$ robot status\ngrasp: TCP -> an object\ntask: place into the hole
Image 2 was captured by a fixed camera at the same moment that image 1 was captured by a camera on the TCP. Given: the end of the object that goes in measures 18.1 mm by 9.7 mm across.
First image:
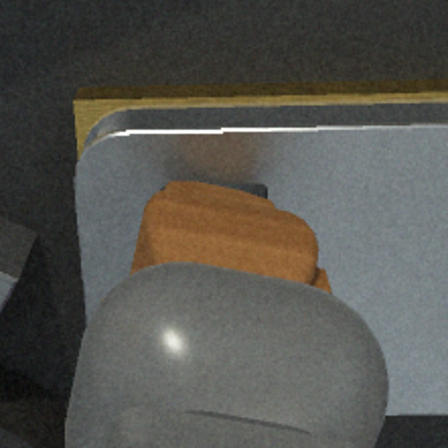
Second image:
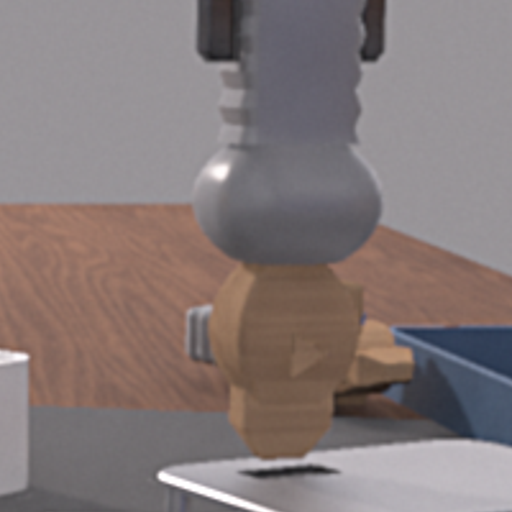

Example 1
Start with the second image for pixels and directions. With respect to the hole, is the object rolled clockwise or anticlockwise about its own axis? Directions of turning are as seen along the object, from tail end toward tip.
Clockwise

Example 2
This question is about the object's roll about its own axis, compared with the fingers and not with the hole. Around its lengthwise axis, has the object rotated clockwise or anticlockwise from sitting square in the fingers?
Clockwise

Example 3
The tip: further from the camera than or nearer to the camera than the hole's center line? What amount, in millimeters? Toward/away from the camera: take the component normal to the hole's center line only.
Further, 3.1 mm

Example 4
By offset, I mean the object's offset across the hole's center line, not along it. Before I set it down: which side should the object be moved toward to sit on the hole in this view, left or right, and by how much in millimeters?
Right, 2.0 millimeters

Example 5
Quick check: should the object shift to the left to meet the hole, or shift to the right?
It should shift to the right.

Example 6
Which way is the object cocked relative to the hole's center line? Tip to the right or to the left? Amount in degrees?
0°
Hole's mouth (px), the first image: [214, 210]
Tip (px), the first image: [214, 197]
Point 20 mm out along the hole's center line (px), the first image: [216, 274]
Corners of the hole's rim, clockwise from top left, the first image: [159, 185], [268, 182], [267, 235], [161, 237]
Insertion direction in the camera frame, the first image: [0.00, -0.34, 0.94]
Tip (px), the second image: [279, 457]
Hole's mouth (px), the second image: [289, 472]
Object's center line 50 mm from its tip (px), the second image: [287, 197]
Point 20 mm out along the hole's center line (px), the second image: [292, 369]
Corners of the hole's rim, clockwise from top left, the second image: [233, 471], [314, 463], [345, 472], [263, 480]
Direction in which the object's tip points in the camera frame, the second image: [-0.01, 0.98, 0.20]
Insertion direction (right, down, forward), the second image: [-0.01, 0.98, 0.20]
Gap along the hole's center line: 2.2 mm
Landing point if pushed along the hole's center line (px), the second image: [279, 468]
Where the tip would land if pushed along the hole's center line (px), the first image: [214, 191]
